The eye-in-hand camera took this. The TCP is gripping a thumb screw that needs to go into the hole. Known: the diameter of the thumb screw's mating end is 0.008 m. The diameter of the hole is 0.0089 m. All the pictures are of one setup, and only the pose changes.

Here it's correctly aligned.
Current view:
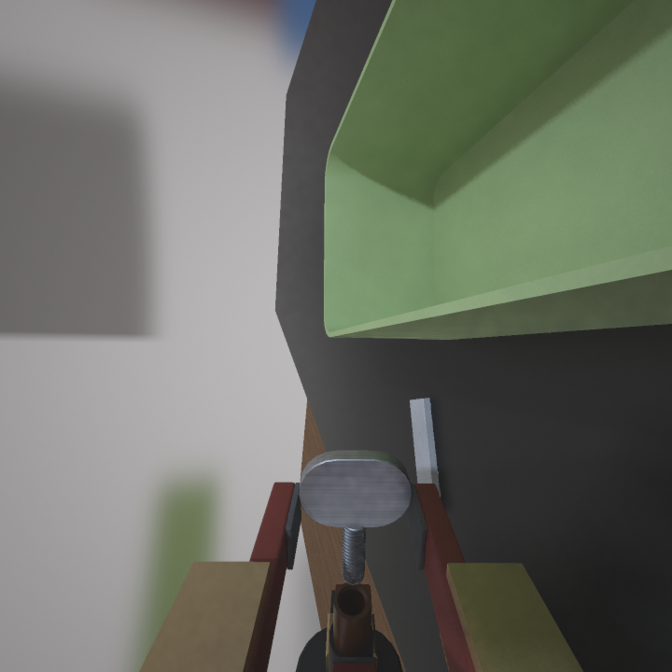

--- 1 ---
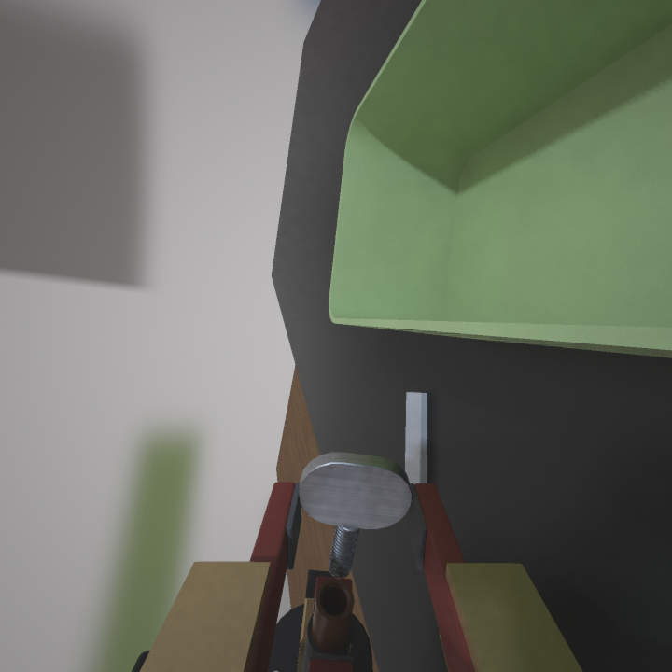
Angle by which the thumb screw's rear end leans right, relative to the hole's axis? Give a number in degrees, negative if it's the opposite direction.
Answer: 2
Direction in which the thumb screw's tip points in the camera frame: [-0.16, 0.93, 0.32]

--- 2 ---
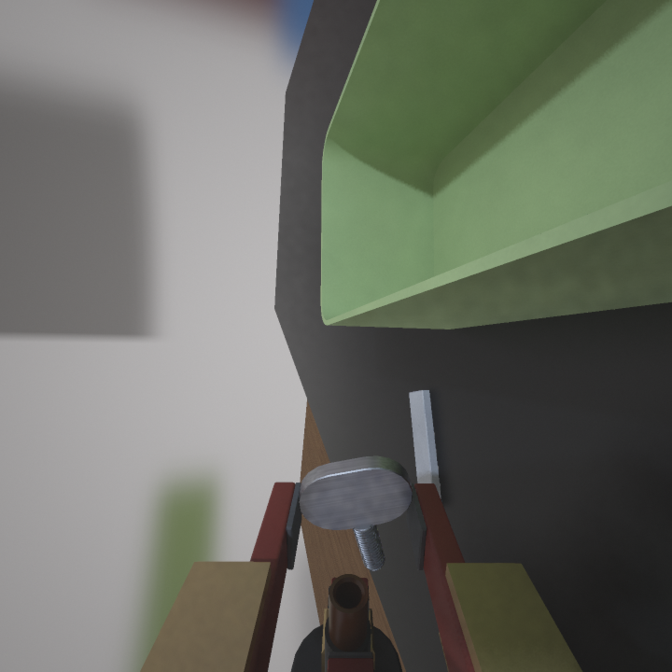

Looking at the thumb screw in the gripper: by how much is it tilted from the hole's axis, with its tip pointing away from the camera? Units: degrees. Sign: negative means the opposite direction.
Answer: 12

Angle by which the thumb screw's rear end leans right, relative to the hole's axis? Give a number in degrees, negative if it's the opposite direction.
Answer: -12
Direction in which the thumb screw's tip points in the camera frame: [0.21, 0.89, 0.41]

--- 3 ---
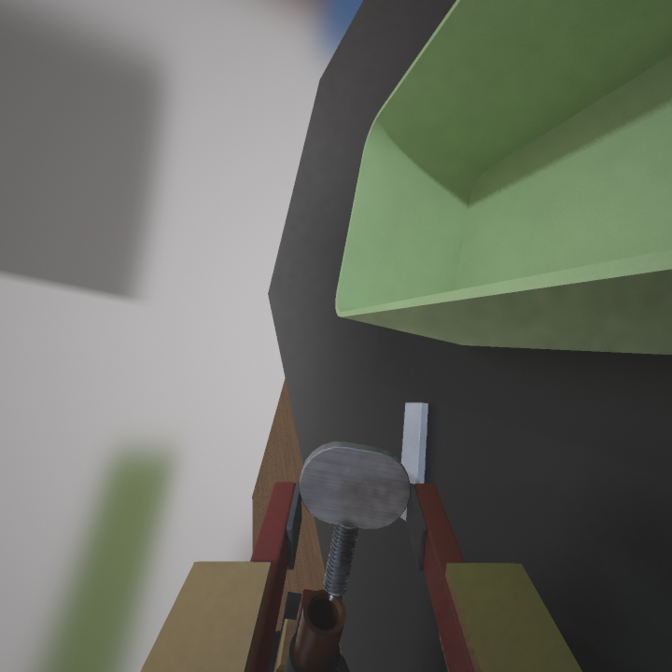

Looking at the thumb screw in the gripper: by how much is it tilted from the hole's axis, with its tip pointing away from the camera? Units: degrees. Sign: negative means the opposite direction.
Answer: -12
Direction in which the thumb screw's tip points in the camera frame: [-0.19, 0.98, 0.02]

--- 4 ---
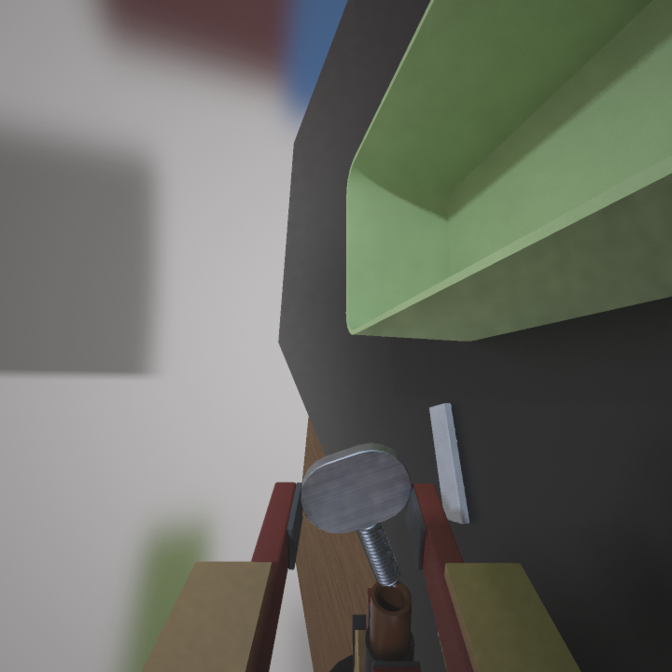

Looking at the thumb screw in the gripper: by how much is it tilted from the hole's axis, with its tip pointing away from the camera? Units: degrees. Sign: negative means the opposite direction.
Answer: 4

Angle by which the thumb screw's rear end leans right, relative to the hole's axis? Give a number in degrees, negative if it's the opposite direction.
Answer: -20
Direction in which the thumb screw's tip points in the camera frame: [0.34, 0.93, 0.14]

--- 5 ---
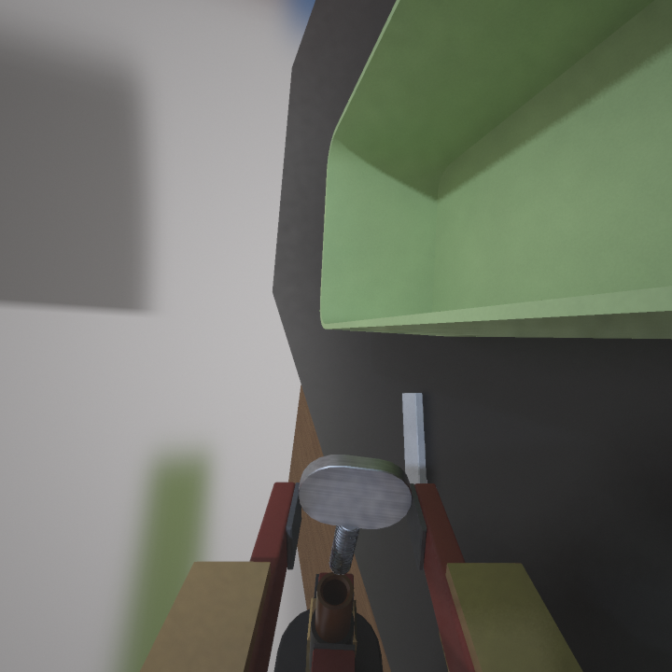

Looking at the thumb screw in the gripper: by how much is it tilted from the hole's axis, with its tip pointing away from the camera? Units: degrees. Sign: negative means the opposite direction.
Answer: 5

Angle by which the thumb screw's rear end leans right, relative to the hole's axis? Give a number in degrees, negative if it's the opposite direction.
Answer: 5
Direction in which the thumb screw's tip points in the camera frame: [-0.15, 0.92, 0.37]

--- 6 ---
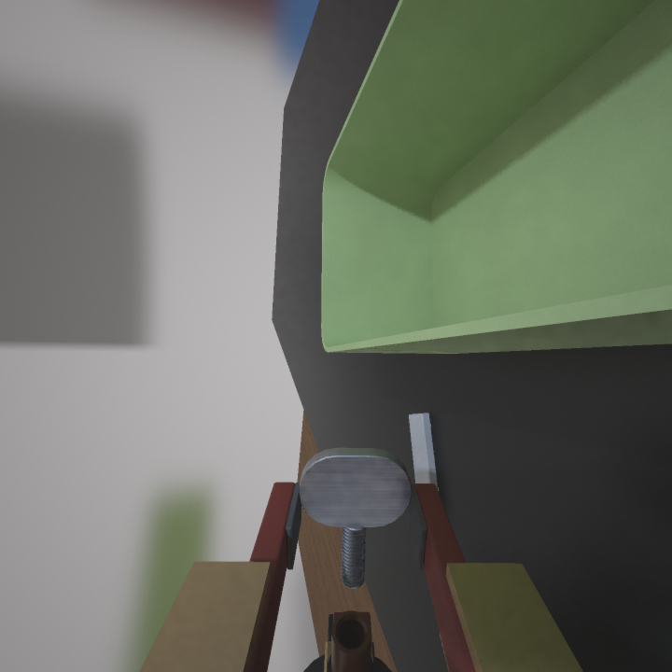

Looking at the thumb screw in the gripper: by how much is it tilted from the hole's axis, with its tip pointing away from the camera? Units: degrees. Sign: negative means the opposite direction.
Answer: -3

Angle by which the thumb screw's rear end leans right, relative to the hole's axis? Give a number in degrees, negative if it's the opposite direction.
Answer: 0
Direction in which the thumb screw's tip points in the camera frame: [-0.02, 0.98, 0.17]

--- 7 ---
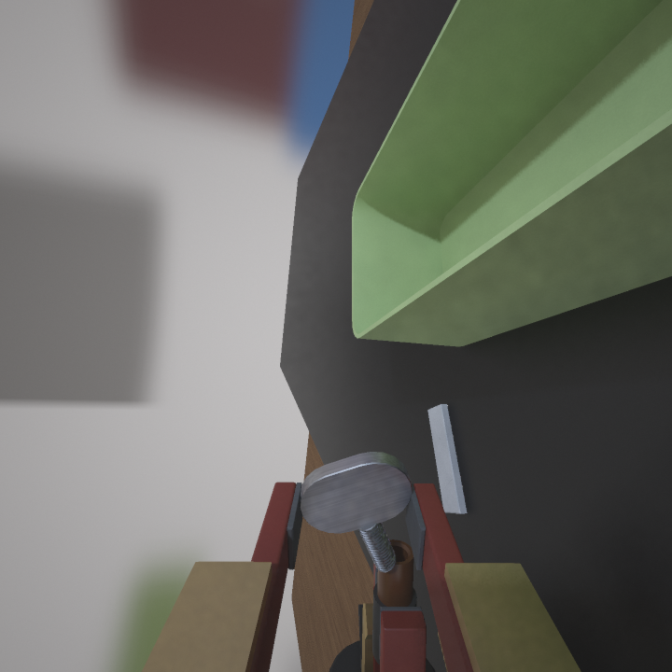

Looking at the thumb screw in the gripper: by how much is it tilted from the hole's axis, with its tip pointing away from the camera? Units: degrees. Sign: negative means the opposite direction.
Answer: 22

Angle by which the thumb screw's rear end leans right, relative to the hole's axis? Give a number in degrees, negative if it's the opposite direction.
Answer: -17
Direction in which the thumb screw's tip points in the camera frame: [0.32, 0.87, 0.36]
